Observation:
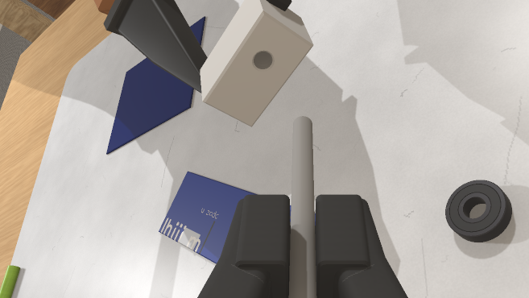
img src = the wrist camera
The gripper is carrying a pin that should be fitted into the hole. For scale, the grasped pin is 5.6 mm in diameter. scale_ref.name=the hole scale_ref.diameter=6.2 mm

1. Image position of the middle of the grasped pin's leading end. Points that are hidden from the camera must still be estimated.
(302, 124)
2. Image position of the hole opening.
(263, 61)
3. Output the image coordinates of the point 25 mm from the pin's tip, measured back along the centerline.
(302, 179)
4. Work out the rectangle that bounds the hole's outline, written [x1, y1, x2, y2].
[253, 52, 272, 70]
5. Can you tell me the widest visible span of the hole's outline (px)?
19
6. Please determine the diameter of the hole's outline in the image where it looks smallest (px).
18
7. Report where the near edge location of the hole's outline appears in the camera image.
(260, 52)
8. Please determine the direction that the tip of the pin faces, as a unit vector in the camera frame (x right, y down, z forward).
[0.00, -0.70, 0.72]
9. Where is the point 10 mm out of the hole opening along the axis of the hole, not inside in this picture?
(267, 76)
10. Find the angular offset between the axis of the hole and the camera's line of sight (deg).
27
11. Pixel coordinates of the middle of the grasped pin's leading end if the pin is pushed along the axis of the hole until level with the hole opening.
(285, 74)
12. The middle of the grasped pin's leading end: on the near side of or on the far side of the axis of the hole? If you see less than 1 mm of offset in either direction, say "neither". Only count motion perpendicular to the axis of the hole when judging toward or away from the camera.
far side
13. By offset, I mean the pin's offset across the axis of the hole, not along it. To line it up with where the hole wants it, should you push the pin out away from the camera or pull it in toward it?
Pull in
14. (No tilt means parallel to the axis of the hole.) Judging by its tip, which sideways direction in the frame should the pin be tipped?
Left
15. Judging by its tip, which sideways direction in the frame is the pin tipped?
Right
